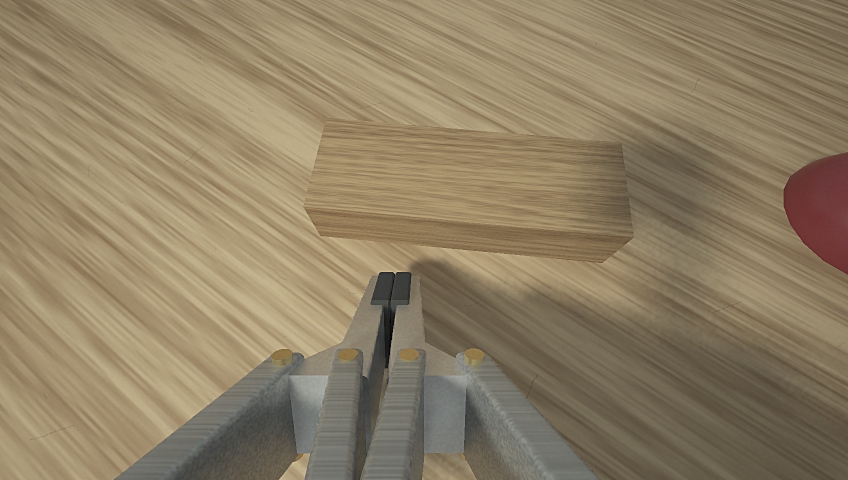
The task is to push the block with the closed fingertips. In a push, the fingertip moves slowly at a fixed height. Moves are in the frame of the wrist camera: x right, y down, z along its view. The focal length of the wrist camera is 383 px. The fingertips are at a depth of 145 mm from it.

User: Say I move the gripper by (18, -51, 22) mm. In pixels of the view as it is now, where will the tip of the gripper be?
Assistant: (440, 178)

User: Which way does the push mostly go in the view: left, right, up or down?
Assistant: up

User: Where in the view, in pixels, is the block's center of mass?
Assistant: (465, 191)

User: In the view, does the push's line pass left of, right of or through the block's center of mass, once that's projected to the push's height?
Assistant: Left of it

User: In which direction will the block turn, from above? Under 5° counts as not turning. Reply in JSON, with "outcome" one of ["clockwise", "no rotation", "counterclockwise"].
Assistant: {"outcome": "clockwise"}
